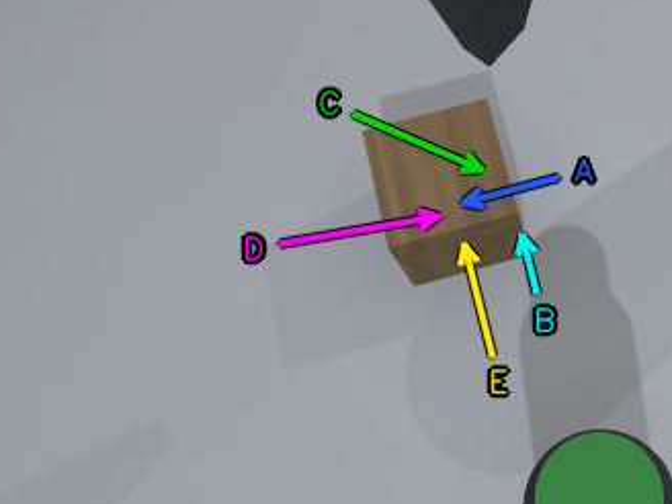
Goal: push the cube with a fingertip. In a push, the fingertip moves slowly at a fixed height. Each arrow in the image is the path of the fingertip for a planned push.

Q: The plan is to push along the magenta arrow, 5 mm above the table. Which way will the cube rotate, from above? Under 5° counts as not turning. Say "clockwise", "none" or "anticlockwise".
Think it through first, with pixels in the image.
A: The push goes from [280, 243] to [437, 216].
In the image, it goes mostly right.
The center of mass is at [449, 195]. Projected to the push's height, it's at [456, 213].
The push's line passes through the center of mass.
Pushing right, through the center of mass, slides it with almost no turn.
Answer: none
